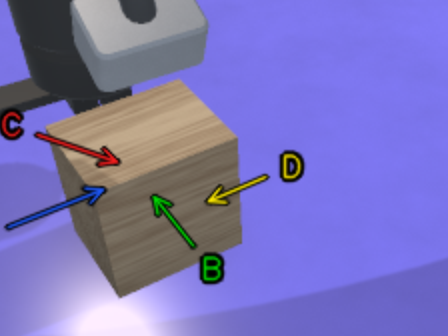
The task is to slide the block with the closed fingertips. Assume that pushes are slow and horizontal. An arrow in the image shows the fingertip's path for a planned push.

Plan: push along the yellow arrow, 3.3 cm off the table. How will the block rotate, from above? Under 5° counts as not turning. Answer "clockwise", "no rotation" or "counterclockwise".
clockwise
